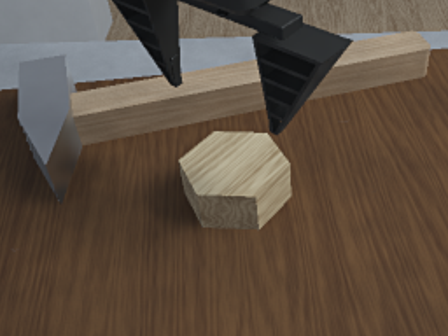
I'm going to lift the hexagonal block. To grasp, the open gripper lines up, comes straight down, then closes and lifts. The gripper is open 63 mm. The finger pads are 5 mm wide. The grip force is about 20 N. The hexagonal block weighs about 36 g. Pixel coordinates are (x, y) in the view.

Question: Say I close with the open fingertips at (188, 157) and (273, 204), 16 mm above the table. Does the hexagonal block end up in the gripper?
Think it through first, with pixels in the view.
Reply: Way in: clear.
The fingers overlap it by 8 mm from their tips.
Width at the pads: 53 mm
Once gripped, the pads press on it head-on.
Weight: about 36 g
Center of mass: (235, 178), 6 mm horizontally from the middle of where it's gripped
The pads can hold that.
Answer: Yes.
